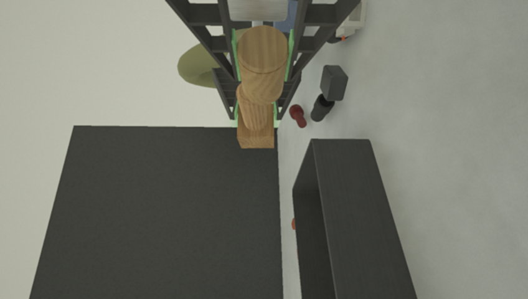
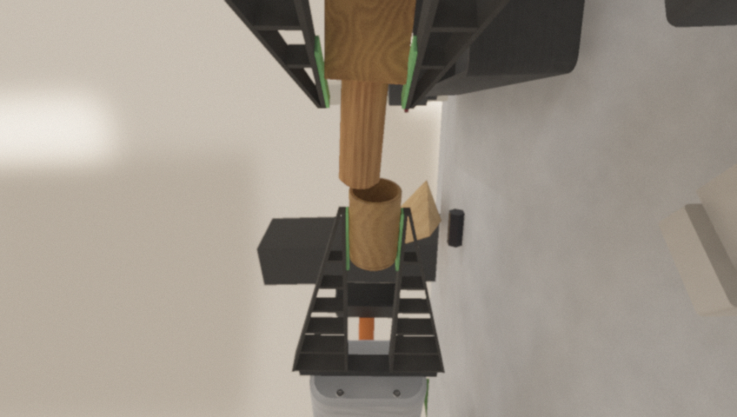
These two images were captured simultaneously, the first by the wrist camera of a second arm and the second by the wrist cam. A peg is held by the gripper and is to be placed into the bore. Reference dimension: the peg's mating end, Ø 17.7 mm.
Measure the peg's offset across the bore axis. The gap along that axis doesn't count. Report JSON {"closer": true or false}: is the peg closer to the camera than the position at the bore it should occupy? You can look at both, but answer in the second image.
{"closer": false}

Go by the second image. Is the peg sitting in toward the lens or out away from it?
out

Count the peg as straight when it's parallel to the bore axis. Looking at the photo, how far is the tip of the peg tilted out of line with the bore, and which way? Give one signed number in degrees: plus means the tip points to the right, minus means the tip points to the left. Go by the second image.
-2°

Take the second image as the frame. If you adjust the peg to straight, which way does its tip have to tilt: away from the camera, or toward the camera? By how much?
Away from the camera, 3 degrees

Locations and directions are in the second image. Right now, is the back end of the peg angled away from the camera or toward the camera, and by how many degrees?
Away from the camera, 3 degrees

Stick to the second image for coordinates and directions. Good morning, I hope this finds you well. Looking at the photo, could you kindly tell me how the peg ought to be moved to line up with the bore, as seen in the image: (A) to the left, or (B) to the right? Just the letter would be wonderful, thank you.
B
